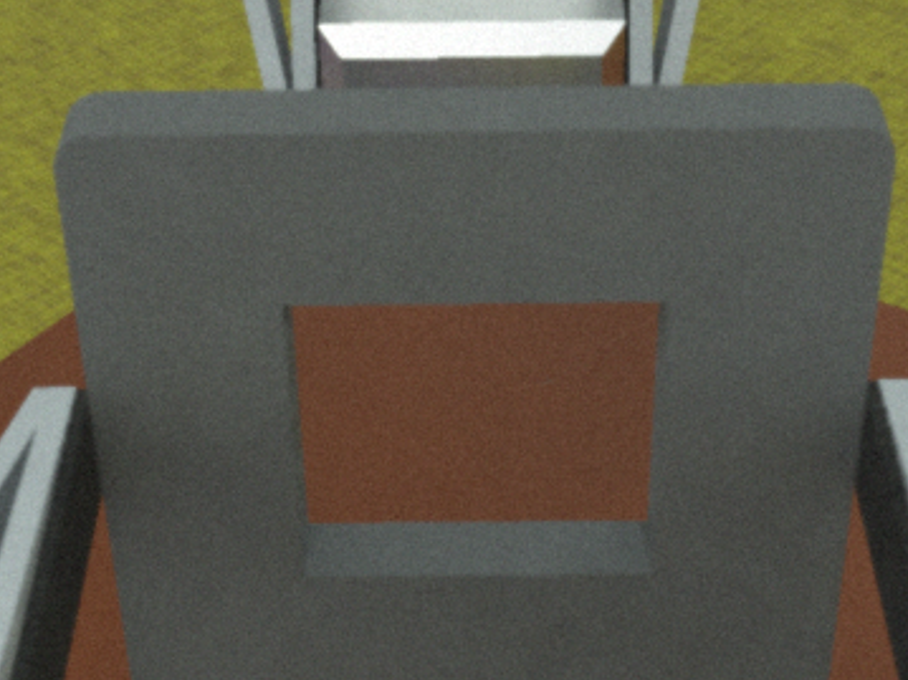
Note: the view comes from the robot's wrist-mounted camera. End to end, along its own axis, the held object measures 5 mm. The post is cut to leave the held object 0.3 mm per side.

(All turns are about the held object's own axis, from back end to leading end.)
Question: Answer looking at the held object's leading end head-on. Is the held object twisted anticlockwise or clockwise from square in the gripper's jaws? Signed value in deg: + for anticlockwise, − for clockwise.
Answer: 0

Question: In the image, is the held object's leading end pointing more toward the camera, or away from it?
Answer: away

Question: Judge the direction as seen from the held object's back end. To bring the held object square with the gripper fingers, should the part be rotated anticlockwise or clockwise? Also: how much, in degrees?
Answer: 0°
